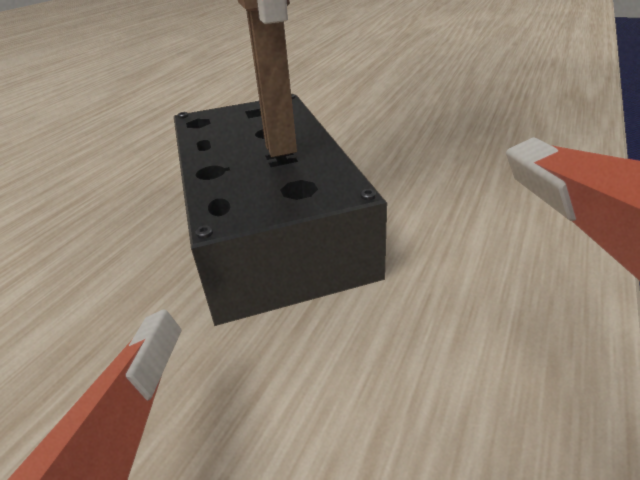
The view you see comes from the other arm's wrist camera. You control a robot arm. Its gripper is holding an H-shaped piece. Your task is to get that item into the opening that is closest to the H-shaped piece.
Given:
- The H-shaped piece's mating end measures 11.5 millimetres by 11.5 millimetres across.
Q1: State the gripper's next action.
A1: It's lined up and straight, so push it straight in.
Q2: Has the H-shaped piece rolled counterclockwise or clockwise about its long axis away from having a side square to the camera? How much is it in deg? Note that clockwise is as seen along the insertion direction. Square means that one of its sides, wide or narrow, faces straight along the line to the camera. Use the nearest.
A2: 11° counterclockwise
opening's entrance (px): (281, 158)
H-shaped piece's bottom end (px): (281, 150)
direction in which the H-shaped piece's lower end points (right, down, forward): [0.06, 0.80, 0.59]
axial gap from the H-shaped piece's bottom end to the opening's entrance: 4.1 mm
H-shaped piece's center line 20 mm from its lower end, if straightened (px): (275, 106)
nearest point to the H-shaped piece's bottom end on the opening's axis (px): (280, 149)
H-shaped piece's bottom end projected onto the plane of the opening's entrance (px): (282, 158)
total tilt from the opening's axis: 0°
